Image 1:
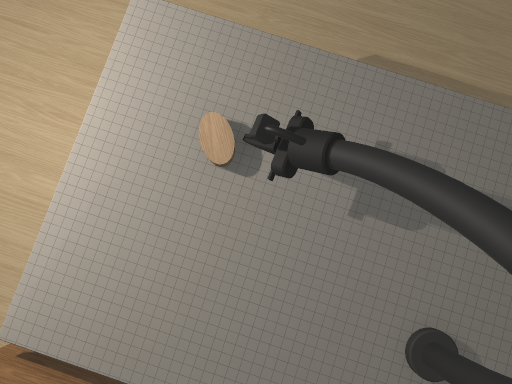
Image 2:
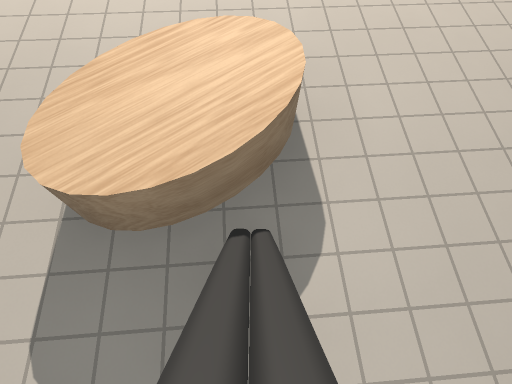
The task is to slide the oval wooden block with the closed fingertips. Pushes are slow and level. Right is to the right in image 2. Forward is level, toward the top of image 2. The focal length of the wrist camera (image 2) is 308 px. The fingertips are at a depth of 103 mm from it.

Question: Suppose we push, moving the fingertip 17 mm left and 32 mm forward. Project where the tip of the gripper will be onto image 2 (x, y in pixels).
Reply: [205, 162]

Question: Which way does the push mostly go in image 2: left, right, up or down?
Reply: up

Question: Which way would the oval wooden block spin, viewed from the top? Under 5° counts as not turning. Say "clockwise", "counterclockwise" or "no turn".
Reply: no turn

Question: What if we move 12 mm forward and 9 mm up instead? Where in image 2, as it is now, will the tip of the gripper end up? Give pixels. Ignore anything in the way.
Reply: [251, 199]
